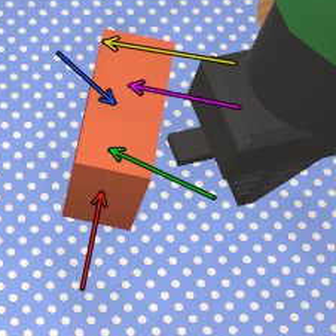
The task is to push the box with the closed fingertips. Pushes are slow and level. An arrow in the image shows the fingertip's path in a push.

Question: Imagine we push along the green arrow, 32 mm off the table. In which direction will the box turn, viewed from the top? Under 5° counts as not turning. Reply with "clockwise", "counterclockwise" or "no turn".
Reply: clockwise

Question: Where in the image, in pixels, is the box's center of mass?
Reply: [117, 131]

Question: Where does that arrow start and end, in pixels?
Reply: From [214, 197] to [110, 149]
